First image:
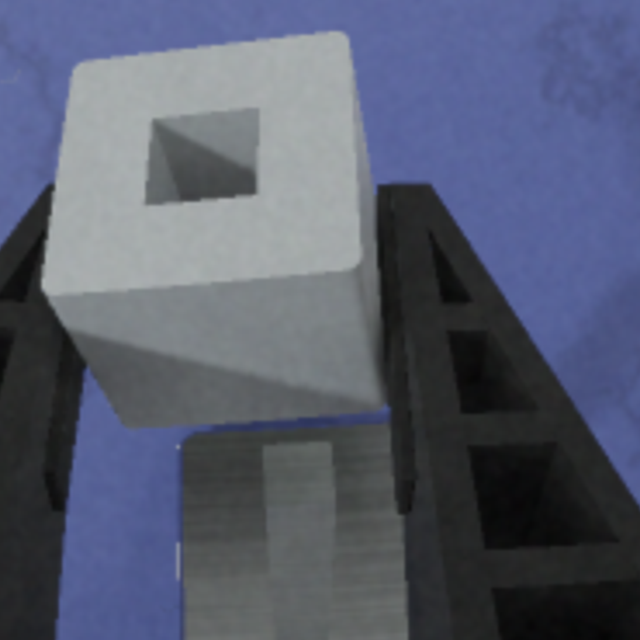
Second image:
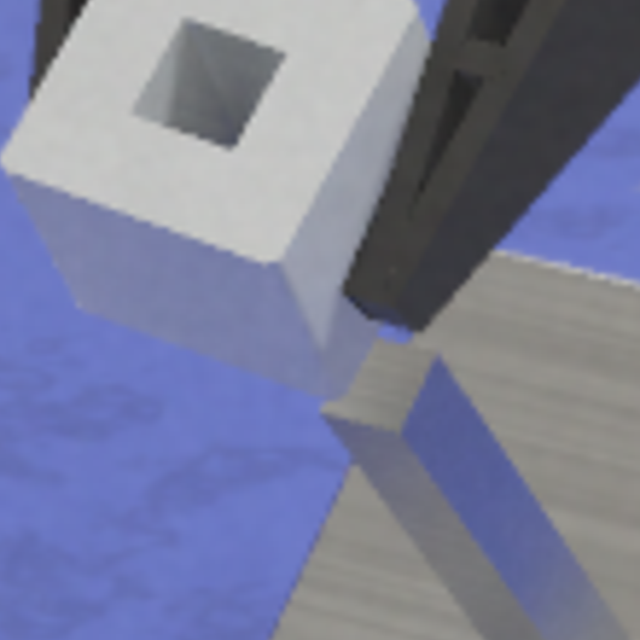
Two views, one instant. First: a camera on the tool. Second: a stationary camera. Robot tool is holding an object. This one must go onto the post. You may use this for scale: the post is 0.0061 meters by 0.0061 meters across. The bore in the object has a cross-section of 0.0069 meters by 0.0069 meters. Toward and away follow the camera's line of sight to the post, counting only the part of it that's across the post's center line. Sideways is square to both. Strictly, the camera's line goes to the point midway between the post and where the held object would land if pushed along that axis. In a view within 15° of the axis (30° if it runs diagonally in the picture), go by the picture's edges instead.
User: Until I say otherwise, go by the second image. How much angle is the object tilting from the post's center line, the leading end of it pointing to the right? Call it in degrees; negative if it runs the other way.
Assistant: -5
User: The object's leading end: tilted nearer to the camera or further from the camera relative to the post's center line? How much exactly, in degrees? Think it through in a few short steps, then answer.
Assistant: Leading end at (275, 230)
10 mm back along its center line: (237, 147)
If it were straight, that would be at (215, 144)
The difference has a component of 14.4 px nearer to the camera
At about 13.49 px/mm, that's 14.4 / 13.49 = 1.1 mm
Its back end leans asin(1.1 / 10) = 6° that way, so its leading end points further from the camera
=> 6 deg further
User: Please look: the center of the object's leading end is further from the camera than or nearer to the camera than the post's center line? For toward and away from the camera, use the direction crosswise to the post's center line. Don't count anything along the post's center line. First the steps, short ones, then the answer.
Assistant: The second image: leading end at (275, 230), post at (378, 382)
The first image: leading end at (253, 308), post at (298, 473)
Let g be the gap along the axis, d the offset away from the second image's camera, and s the offset to the right in the second image
s ≈ 0.2 mm
In the second image it looks 11.0 mm out along the axis: 0.58 g + 0.81 d = 11.0
In the first image it looks 11.9 mm out along the axis: 0.43 g - 0.49 d - 0.76 s = 11.9
Solving: g = 24.0 mm, d = -3.6 mm
=> nearer
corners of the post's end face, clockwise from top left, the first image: (262, 445), (330, 441), (335, 503), (265, 507)
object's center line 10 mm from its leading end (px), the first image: (226, 227)
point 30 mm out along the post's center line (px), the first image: (295, 278)
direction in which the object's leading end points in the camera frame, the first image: [0.16, 0.67, 0.72]
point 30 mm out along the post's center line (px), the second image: (209, 139)
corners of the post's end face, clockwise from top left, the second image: (356, 331), (437, 351), (399, 432), (318, 412)
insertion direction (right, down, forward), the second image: [0.28, 0.43, 0.86]
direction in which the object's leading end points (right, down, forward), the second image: [0.15, 0.40, 0.90]
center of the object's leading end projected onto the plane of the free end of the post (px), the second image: (406, 417)
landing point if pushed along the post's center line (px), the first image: (263, 456)
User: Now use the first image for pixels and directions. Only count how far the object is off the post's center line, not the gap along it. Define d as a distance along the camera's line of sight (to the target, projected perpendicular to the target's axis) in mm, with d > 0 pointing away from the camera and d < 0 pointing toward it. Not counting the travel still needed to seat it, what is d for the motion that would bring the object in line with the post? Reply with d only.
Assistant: -1.9
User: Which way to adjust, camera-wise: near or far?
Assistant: Near.
